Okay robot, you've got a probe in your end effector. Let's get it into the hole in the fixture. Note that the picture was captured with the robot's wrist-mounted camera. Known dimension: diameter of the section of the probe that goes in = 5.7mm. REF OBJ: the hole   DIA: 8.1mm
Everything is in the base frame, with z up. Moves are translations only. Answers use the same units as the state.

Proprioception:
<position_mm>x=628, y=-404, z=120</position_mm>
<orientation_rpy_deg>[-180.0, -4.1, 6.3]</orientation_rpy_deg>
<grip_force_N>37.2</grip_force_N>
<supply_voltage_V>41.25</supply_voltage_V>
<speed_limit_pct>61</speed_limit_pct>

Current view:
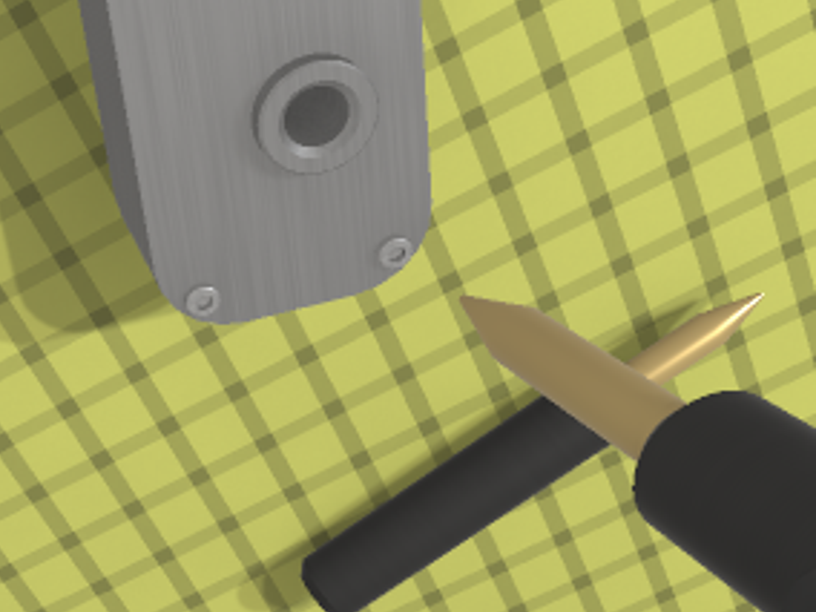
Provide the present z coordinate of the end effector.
120
